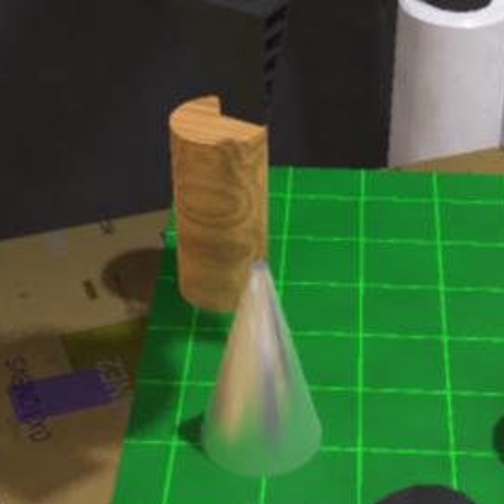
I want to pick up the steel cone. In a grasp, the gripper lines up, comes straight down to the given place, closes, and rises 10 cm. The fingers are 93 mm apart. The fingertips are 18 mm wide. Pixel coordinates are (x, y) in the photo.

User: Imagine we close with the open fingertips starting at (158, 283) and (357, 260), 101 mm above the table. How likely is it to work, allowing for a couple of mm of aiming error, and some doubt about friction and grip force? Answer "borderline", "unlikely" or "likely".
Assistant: borderline
